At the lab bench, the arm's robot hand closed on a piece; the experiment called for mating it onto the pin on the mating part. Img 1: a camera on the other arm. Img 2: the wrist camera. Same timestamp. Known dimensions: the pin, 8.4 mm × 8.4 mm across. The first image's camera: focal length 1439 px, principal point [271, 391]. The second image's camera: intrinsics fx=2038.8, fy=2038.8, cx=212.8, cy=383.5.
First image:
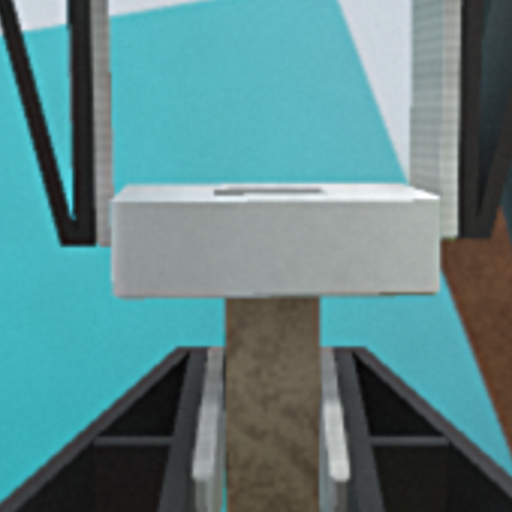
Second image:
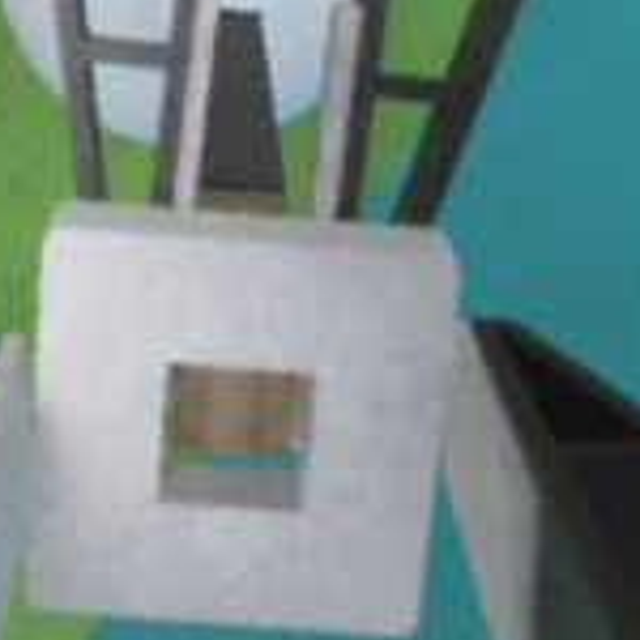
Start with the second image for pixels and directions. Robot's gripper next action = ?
It's lined up and straight, so push it straight on.
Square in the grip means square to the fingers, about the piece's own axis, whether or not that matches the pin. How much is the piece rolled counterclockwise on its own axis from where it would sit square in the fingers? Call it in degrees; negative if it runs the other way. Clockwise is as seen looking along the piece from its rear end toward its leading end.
-6
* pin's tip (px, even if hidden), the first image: [270, 280]
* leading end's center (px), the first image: [270, 278]
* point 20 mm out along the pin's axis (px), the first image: [268, 53]
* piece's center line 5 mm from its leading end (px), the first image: [269, 223]
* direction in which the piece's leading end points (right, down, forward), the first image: [0.01, 0.98, 0.19]
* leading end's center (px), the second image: [234, 400]
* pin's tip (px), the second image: [235, 398]
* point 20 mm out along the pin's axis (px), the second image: [238, 506]
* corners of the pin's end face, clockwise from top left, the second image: [179, 337], [300, 346], [289, 459], [170, 450]
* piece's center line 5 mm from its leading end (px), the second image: [235, 424]
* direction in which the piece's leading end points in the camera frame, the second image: [0.00, -0.32, 0.95]
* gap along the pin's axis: 0.2 mm
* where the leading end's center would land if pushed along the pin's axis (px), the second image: [234, 399]
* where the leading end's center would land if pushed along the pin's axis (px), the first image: [270, 280]
